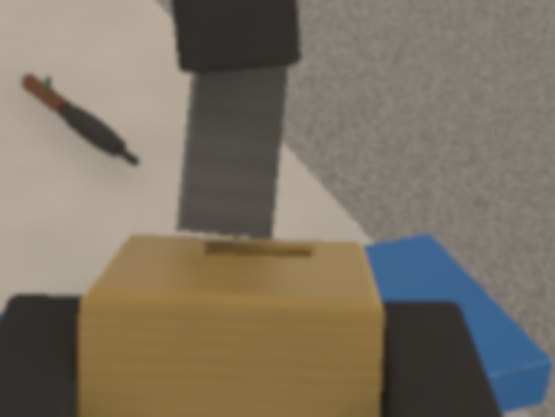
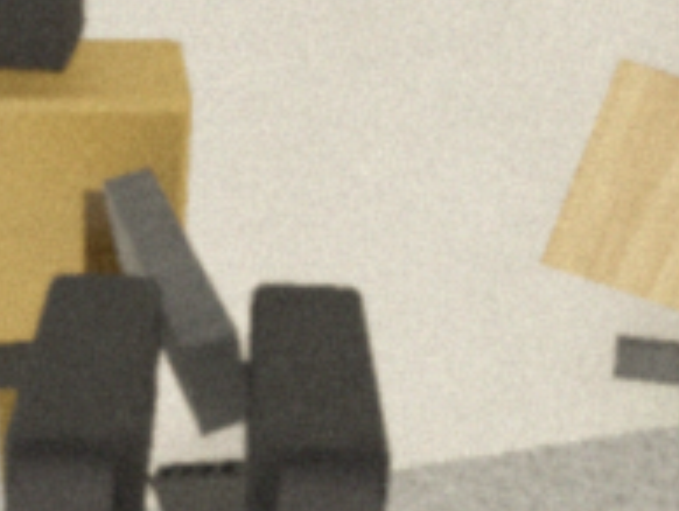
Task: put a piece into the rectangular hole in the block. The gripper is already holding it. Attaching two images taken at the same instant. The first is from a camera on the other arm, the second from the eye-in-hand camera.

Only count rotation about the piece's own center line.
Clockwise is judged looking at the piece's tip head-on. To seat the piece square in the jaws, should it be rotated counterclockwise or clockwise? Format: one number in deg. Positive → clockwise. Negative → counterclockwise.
-11.3
